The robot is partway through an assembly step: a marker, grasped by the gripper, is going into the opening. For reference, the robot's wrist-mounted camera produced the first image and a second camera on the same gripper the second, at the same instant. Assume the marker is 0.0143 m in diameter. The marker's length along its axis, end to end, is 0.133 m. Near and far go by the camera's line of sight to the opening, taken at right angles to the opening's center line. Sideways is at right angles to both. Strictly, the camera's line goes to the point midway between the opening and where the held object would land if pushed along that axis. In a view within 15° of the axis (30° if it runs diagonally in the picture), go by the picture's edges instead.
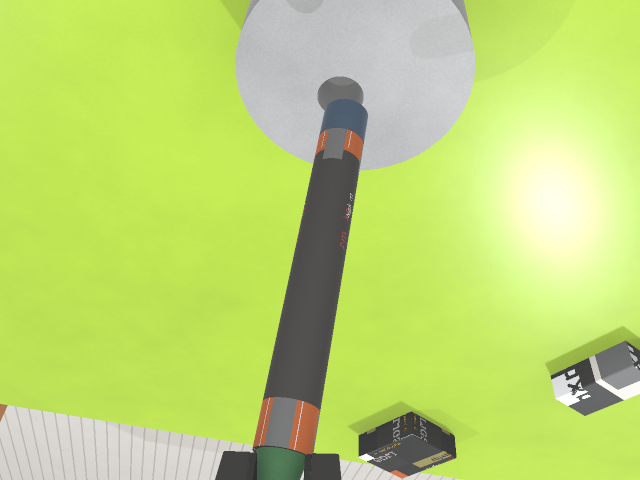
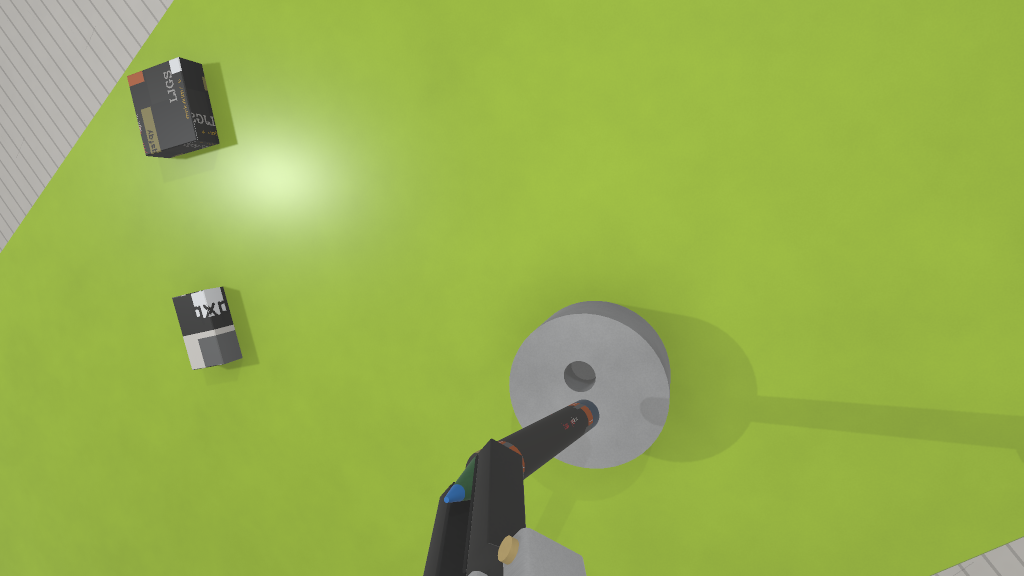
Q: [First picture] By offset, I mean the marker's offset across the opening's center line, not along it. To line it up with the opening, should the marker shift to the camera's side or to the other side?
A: the other side
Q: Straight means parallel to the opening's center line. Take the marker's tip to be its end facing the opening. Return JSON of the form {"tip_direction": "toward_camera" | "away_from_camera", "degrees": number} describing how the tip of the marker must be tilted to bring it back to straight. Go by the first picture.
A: {"tip_direction": "away_from_camera", "degrees": 12}
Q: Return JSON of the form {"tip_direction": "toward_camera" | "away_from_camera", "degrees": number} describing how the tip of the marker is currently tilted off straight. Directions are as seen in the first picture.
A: {"tip_direction": "toward_camera", "degrees": 12}
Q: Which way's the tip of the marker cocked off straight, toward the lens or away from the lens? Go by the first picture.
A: Toward
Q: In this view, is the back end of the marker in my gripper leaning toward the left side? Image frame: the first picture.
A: Yes
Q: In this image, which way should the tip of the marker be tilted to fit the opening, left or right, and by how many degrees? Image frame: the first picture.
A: Left, 5 degrees
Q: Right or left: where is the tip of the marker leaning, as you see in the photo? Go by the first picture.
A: right
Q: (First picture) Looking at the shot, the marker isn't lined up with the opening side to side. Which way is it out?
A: Right
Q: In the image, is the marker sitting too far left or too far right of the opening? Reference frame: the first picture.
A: Right
